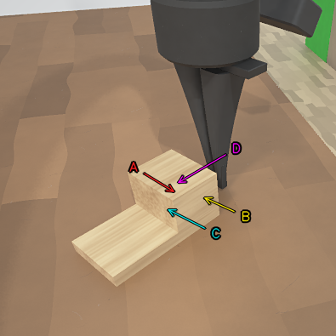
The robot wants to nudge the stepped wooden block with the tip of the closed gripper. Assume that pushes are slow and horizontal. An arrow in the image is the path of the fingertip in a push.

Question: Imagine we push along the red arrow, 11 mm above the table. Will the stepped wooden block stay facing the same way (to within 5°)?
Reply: No.
